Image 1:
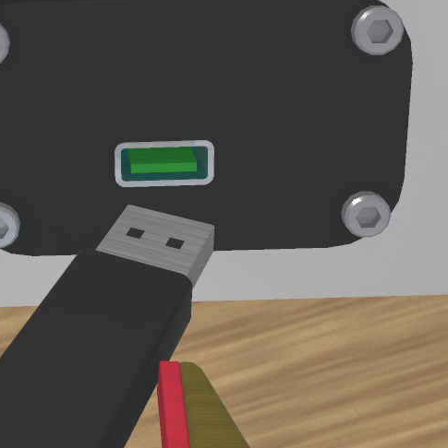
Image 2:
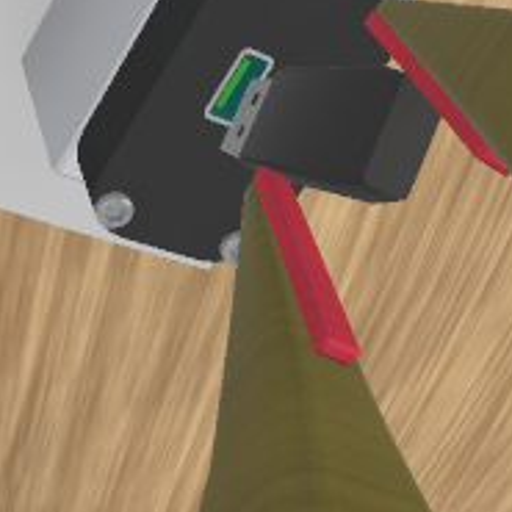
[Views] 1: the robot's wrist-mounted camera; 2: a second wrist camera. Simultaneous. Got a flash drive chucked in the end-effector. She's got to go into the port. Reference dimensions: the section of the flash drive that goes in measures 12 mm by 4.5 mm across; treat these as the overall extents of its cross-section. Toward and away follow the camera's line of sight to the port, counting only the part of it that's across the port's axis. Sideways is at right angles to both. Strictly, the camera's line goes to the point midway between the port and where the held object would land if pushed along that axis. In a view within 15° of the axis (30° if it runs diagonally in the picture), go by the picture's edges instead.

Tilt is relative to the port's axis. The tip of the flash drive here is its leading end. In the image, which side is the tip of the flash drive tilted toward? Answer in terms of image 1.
Right
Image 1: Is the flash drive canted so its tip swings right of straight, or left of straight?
Right
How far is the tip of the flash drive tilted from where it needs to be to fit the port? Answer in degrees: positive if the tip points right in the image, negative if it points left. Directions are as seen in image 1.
+28.2°
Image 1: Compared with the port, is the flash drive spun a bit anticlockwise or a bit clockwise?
clockwise
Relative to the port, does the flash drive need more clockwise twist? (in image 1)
No.
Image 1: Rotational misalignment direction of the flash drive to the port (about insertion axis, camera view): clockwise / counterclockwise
clockwise
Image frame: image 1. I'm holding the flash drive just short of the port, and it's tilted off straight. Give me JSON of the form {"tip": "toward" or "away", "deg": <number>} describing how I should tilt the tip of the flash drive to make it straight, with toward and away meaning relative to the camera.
{"tip": "away", "deg": 6.9}
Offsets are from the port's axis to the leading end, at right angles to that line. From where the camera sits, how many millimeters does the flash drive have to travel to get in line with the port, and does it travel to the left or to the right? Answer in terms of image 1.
1.5 mm, to the right
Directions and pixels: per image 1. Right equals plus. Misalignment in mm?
-1.5 mm
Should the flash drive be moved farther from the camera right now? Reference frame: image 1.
No
